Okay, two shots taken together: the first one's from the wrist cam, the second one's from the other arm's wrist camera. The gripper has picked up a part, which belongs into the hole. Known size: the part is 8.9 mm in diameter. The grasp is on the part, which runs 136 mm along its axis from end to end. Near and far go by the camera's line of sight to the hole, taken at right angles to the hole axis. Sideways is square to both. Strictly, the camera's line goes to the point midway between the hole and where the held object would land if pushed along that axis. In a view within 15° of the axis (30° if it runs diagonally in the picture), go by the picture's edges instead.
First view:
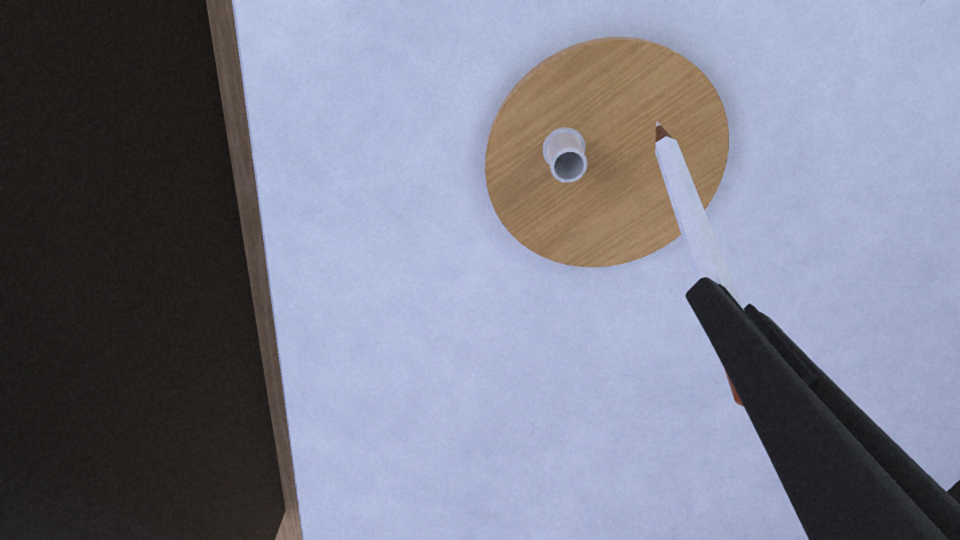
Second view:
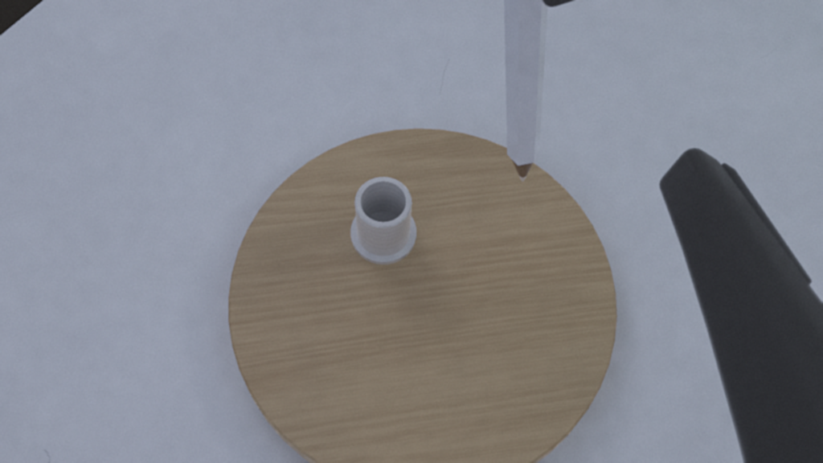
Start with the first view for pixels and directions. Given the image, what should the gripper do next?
Swing the part's rear end 7° to the right and 5° toward the viewer, pivoting on its leading end. Move the part 41 mm to the left and 2 mm away from the viewer. Then guide it straight in.

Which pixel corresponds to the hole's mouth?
(568, 165)

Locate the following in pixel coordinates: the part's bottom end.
(657, 122)

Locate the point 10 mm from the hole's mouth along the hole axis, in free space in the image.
(571, 174)

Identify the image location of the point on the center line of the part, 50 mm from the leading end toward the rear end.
(680, 188)

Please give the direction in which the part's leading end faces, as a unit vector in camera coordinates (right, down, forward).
[0.10, -0.67, 0.74]

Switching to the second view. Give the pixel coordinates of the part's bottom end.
(522, 180)

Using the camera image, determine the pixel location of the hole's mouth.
(383, 201)

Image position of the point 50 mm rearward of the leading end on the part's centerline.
(524, 100)

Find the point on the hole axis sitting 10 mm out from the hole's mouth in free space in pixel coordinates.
(383, 186)

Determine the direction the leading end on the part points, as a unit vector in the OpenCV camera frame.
[0.11, 0.33, 0.94]

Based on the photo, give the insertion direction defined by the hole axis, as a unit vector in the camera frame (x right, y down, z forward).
[-0.02, 0.42, 0.91]

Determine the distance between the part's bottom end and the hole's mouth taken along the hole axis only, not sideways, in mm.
10 mm

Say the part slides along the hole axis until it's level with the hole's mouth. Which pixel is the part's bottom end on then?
(518, 195)

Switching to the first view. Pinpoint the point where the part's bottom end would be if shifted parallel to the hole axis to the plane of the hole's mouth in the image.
(651, 115)

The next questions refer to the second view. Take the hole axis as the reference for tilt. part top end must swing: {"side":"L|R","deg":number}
{"side":"R","deg":6}

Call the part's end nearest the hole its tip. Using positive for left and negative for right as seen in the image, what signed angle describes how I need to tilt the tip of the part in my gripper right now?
6°
